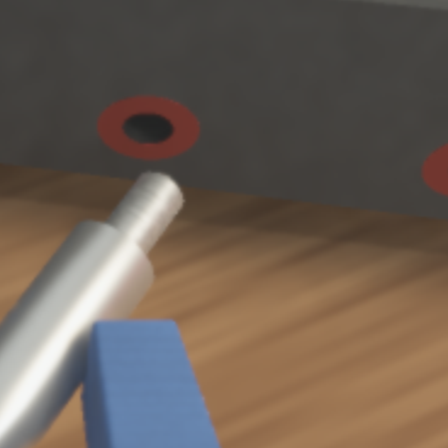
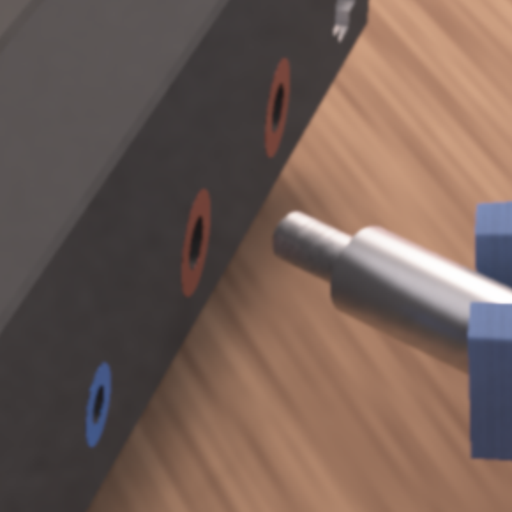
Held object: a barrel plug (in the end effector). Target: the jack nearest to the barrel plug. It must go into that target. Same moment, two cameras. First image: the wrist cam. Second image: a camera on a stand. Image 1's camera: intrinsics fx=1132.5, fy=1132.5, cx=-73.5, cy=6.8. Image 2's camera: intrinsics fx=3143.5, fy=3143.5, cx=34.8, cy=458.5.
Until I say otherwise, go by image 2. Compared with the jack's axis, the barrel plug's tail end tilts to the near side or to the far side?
near side
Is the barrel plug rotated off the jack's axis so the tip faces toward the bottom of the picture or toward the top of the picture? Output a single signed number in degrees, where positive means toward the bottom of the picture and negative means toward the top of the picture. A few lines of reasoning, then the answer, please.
Tip at (284, 233)
20 mm back along its center line: (426, 301)
If it were straight, that would be at (467, 261)
The difference has a component of 45.6 px toward the bottom of the picture
At about 9.51 px/mm, that's 45.6 / 9.51 = 4.8 mm
Its tail end leans asin(4.8 / 20) = 14° that way, so its tip points toward the top of the picture
=> -14
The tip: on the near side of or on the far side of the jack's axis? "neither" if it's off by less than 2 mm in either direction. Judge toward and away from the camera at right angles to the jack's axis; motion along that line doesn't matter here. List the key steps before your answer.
Image 2: tip at (284, 233), jack at (195, 242)
Image 1: tip at (164, 186), jack at (147, 128)
Let g be the gap along the axis, d the offset away from image 2's camera, and s the offset downward in image 2
s ≈ -2.5 mm
In image 2 it looks 9.3 mm out along the axis: 0.98 g + 0.21 d = 9.3
In image 1 it looks 2.0 mm across the axis (right is positive): 0.83 d - 0.56 s = 2.0
Solving: g = 9.3 mm, d = 0.7 mm
=> neither
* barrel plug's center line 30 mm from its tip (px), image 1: (10, 392)
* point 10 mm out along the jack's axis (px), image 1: (145, 198)
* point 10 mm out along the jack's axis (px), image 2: (285, 256)
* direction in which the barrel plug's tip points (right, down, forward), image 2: [-0.69, -0.40, 0.60]
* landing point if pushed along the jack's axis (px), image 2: (200, 220)
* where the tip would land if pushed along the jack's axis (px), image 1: (165, 120)
